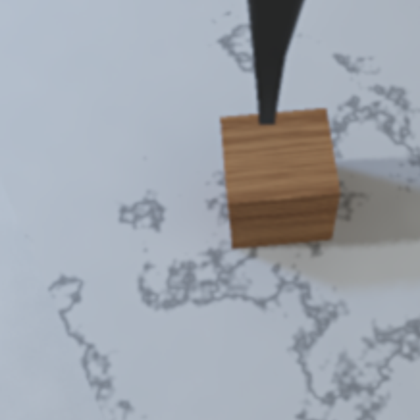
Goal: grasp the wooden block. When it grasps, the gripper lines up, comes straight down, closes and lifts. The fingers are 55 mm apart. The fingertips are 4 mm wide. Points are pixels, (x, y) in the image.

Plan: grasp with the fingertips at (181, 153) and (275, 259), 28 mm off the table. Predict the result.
It slips out as the fingers close.
